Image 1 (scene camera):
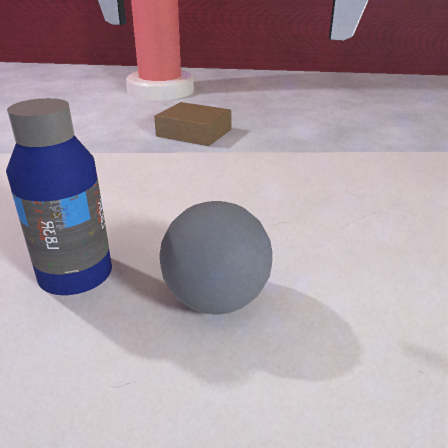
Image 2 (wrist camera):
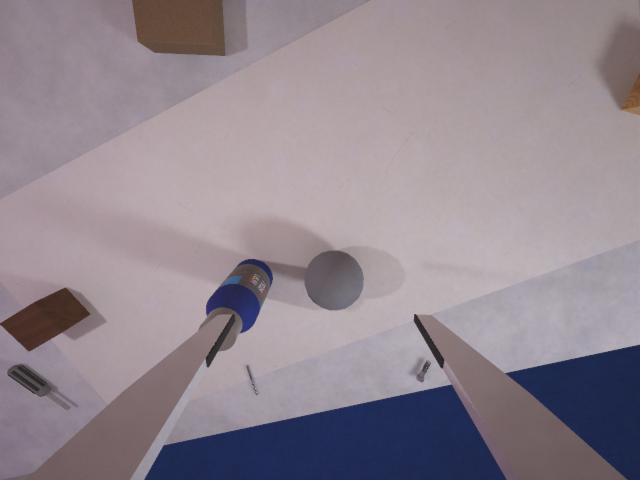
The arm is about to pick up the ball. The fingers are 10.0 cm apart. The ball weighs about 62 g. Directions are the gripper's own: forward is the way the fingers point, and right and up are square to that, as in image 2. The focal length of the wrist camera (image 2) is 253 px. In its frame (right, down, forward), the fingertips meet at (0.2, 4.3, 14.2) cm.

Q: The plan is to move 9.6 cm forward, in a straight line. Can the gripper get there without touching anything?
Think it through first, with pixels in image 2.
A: Path of the gripper's tip: (323, 317) to (323, 257)
Height above the table: 13.4 cm to 3.7 cm
Nothing is in the way.
Answer: Yes.

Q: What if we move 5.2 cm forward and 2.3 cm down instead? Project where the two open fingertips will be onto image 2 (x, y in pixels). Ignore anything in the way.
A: (260, 304) and (388, 304)

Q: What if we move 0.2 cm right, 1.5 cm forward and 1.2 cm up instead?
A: (245, 286) and (411, 285)

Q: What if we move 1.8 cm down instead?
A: (238, 344) and (410, 345)

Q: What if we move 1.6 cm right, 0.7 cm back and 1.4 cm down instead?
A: (262, 346) and (444, 347)

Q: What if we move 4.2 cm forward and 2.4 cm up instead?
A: (251, 252) and (396, 252)

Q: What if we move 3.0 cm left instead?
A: (181, 317) and (359, 317)

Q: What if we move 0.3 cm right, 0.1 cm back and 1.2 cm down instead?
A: (242, 336) and (417, 336)

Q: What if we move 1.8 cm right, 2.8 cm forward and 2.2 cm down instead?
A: (277, 320) and (422, 321)
